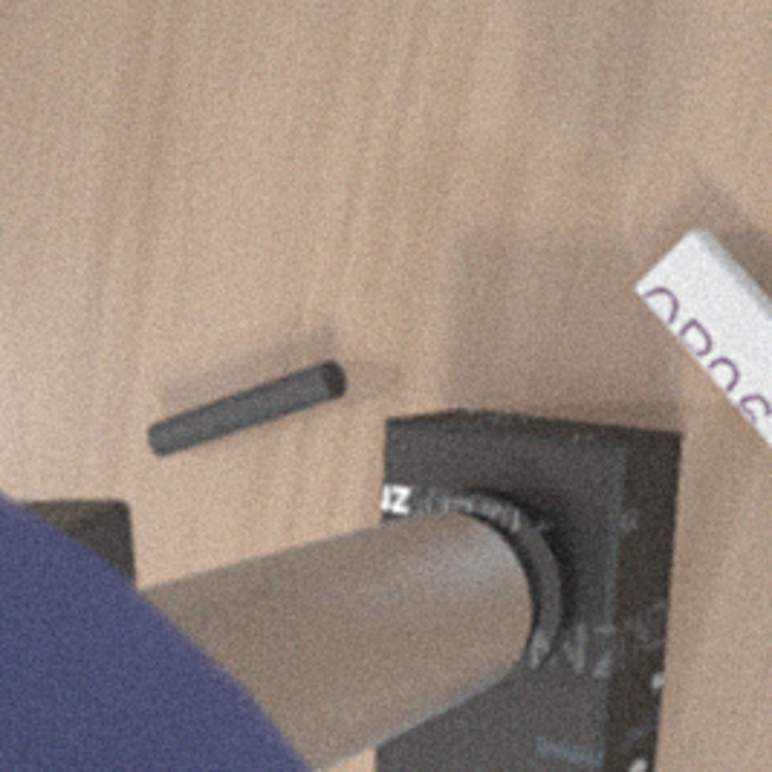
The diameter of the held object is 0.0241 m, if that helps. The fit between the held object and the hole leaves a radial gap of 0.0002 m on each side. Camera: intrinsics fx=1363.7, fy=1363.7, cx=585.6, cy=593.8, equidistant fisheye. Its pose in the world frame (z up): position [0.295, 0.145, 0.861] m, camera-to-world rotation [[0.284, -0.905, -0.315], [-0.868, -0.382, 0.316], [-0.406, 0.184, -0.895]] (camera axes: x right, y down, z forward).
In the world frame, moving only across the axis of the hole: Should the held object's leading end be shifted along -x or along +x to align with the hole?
-x
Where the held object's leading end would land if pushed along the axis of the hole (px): (536, 569)
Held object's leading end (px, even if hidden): (454, 600)
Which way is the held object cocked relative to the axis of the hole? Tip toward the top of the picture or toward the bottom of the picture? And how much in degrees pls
0°
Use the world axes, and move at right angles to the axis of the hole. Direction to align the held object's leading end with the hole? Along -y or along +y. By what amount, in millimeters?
9.3 mm +y
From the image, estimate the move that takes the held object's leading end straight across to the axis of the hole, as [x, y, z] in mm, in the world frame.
[-7.6, 9.3, 0.0]
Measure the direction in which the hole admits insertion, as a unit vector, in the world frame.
[0.00, 0.00, -1.00]
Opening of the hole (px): (469, 592)
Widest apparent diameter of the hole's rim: 163 px
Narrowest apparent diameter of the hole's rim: 139 px
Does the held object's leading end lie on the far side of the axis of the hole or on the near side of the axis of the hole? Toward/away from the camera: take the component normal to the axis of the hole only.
Near side
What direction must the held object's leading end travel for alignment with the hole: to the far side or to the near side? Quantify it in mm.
12.0 mm to the far side
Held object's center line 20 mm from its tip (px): (371, 632)
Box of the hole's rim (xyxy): [399, 511, 542, 671]
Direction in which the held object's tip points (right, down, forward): [0.41, -0.18, 0.90]
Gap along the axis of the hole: 24.3 mm
